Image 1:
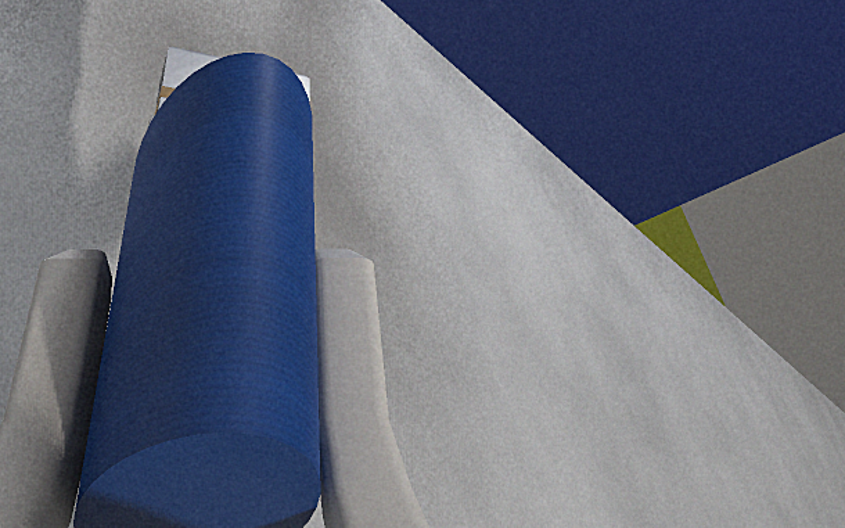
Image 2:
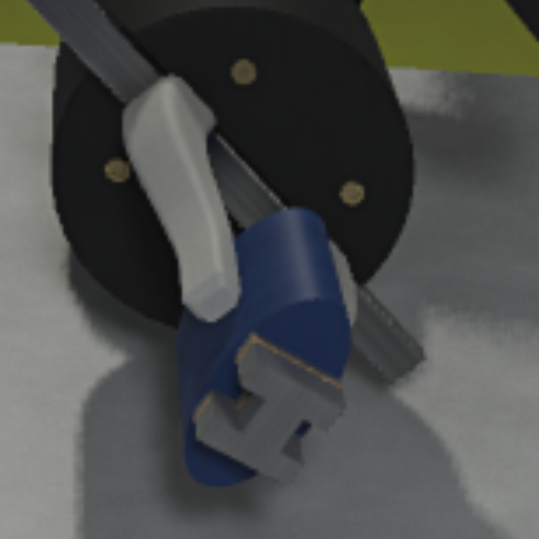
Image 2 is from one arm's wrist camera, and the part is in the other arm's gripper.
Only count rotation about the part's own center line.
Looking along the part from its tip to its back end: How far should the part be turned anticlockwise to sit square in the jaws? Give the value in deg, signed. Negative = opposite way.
-16

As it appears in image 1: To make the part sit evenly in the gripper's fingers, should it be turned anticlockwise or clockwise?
Anticlockwise
